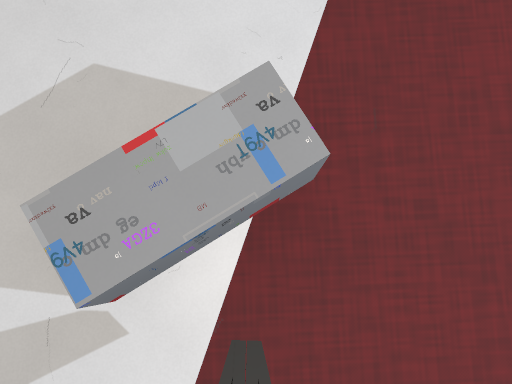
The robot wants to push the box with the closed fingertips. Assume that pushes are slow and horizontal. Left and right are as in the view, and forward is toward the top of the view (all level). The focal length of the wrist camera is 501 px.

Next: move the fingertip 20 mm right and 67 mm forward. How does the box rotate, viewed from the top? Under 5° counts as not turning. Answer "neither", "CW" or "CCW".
CCW

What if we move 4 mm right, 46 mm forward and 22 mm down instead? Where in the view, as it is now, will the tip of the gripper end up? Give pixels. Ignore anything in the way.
(258, 186)

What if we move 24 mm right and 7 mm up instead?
(345, 354)
